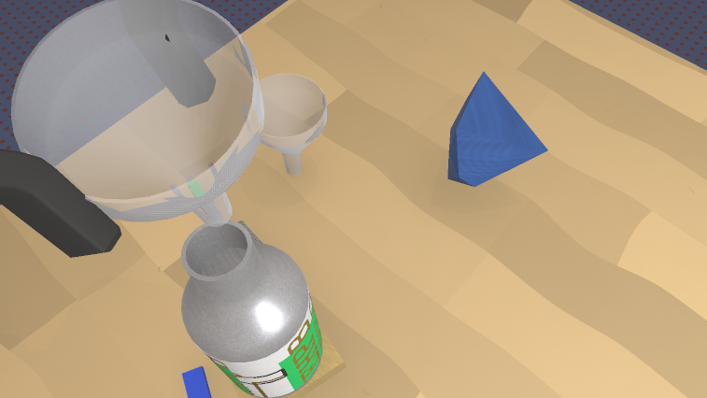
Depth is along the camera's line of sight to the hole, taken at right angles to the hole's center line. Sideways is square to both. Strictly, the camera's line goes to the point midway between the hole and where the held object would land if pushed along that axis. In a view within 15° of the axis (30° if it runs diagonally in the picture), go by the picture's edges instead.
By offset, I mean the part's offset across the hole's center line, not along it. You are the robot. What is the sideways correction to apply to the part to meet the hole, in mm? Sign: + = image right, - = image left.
-6.2 mm
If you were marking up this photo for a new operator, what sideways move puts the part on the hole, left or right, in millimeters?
Left, 6.2 mm
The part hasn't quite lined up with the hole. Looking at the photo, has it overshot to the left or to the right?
It has overshot to the right.
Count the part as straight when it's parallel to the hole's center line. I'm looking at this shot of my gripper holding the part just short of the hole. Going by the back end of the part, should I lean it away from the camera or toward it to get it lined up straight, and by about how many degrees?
Away from the camera, 15°
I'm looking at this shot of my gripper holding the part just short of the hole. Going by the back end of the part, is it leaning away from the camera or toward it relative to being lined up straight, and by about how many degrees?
Toward the camera, 15°
